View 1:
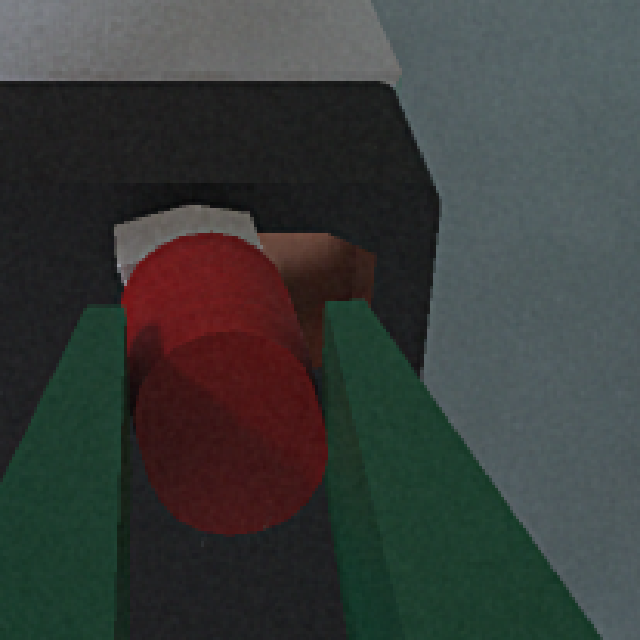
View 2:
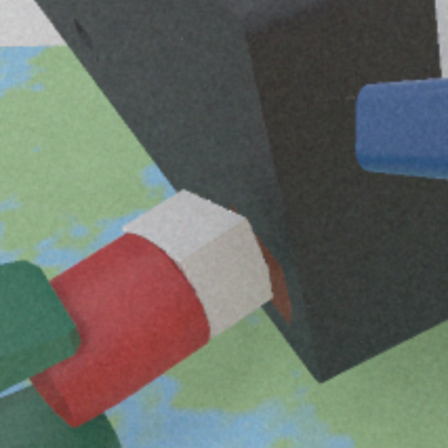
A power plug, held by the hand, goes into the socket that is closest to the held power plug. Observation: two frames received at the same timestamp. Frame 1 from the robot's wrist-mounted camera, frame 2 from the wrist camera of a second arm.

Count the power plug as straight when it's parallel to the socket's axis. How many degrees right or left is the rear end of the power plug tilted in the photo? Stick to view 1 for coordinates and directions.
3° right.

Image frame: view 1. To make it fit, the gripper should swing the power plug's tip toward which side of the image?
Right

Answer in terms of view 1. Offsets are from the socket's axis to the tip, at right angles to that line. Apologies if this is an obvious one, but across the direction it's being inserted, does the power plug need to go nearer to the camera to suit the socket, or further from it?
further

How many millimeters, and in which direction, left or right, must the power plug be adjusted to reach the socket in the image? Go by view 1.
10.6 mm, right

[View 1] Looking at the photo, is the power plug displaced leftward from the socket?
Yes

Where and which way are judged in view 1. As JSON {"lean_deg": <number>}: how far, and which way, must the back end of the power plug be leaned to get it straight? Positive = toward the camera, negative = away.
{"lean_deg": -10}

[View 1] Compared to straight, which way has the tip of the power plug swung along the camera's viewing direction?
Away from the camera

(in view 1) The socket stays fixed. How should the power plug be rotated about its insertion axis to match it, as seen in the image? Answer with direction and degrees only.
clockwise 15 degrees

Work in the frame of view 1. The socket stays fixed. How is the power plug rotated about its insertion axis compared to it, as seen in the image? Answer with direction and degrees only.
counterclockwise 15 degrees

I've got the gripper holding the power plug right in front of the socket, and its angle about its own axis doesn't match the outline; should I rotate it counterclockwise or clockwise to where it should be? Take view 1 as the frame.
Rotate it 15° clockwise.
